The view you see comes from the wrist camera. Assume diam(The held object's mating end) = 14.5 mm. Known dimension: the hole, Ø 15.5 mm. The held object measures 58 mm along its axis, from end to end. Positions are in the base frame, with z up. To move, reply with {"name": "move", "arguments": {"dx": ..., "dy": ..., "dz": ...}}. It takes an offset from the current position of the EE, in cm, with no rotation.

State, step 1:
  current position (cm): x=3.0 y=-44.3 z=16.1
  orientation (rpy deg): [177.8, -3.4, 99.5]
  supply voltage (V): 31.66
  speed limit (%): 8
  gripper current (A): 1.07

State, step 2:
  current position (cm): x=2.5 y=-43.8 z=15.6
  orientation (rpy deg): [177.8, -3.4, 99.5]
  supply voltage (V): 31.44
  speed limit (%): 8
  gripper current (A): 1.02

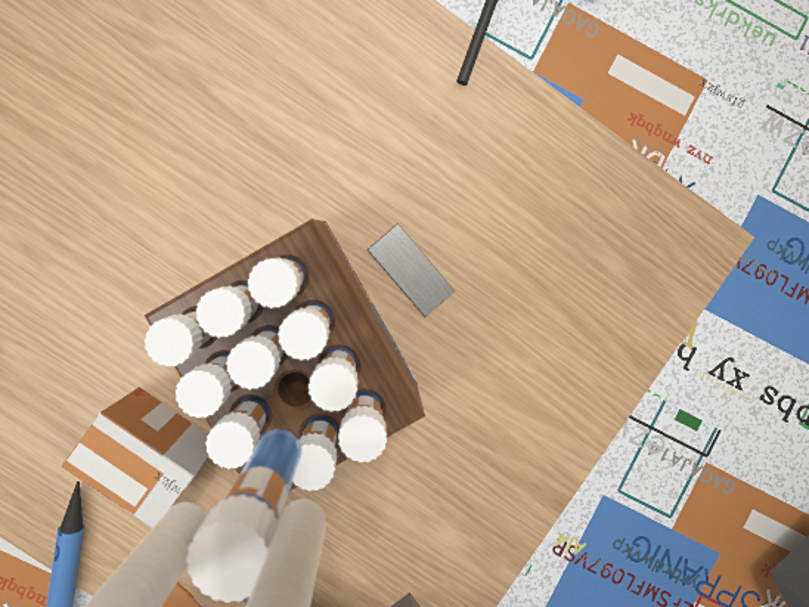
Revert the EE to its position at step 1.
{"name": "move", "arguments": {"dx": 0.5, "dy": -0.5, "dz": 0.5}}
